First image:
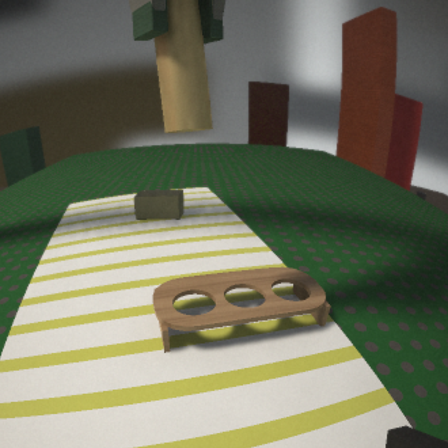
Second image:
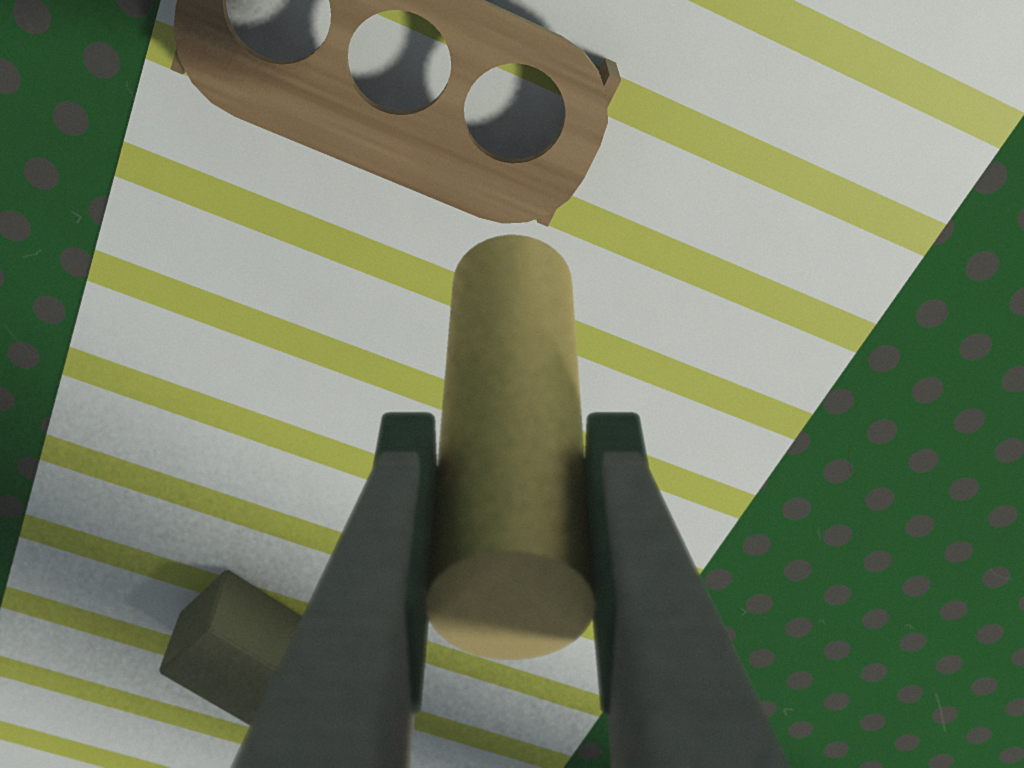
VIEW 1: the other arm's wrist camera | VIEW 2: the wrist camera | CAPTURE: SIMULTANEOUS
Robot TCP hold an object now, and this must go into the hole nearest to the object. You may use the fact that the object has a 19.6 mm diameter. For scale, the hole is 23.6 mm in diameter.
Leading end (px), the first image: [189, 130]
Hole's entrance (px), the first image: [194, 301]
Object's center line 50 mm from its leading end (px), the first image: [176, 24]
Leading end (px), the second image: [512, 286]
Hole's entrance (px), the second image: [514, 114]
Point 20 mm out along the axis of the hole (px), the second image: [514, 143]
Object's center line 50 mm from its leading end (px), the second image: [510, 505]
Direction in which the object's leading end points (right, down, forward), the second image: [0.01, -0.63, 0.78]
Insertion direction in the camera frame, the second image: [0.00, -0.53, 0.85]
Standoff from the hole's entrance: 86.6 mm
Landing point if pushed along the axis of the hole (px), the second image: [512, 118]
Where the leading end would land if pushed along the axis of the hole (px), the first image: [194, 300]
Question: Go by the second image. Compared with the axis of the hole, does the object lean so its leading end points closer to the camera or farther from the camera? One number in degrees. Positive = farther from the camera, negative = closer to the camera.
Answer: -7
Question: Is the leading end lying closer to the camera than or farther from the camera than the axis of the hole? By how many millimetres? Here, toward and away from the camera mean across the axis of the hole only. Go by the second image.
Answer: Farther, 0.8 mm
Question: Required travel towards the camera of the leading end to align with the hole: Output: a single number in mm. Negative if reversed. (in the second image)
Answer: 0.8
